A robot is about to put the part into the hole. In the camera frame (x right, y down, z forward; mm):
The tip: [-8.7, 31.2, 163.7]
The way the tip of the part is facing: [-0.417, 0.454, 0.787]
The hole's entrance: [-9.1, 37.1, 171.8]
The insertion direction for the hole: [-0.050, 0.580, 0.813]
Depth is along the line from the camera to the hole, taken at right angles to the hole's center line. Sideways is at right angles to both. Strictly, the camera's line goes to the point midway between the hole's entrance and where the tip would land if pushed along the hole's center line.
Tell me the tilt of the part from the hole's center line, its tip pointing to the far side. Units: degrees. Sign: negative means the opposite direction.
6
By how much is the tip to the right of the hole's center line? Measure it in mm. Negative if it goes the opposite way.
0
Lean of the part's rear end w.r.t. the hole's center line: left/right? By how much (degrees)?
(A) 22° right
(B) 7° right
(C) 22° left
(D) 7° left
A
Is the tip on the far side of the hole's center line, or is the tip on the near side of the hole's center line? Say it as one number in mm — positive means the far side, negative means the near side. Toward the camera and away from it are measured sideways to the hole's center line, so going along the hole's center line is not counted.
0
